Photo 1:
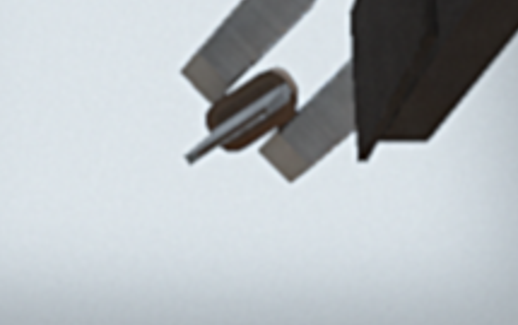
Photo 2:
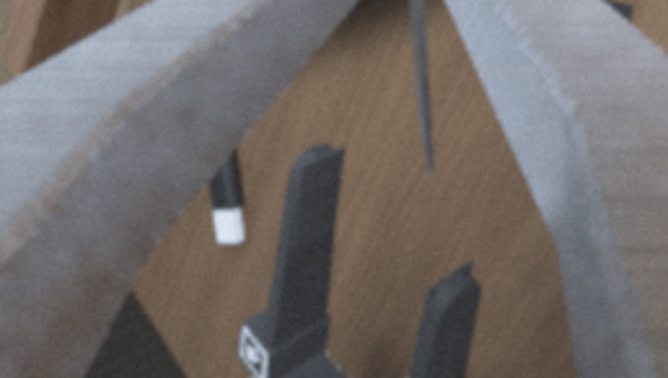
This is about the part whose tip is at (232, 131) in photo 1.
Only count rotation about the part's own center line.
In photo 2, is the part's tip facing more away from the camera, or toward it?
Away

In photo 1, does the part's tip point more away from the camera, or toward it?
Toward

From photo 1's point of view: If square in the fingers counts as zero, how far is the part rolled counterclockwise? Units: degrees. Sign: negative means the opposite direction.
-10.8
